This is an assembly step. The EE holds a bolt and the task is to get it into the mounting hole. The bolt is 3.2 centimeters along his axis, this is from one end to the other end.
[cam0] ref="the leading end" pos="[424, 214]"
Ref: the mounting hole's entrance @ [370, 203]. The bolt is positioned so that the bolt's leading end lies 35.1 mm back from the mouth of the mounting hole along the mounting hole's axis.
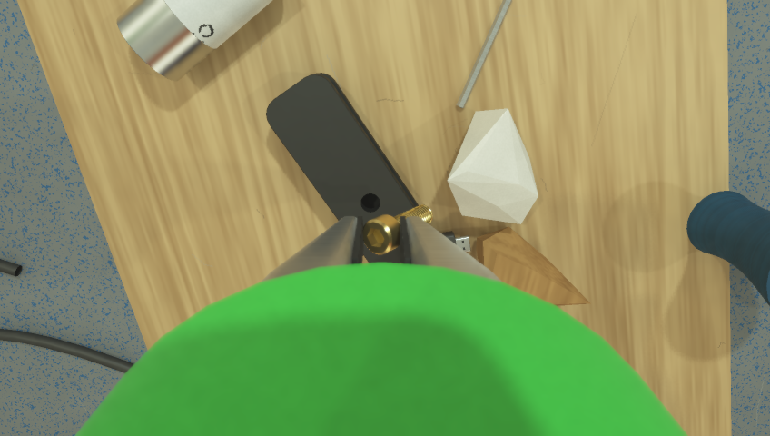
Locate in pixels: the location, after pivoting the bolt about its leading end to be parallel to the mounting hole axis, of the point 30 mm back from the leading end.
[431, 240]

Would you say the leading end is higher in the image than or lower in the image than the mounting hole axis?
higher

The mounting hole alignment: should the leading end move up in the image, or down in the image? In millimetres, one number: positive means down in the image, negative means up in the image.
5.1

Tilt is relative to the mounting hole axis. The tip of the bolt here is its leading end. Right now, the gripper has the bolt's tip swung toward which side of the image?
Right

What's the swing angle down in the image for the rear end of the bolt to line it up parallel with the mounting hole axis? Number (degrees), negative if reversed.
0

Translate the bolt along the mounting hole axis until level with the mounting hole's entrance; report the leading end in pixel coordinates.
[418, 191]

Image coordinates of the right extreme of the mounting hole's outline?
[380, 203]

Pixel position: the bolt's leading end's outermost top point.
[424, 204]

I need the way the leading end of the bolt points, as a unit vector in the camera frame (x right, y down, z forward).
[0.57, -0.25, 0.78]

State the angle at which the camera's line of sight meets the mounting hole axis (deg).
15°
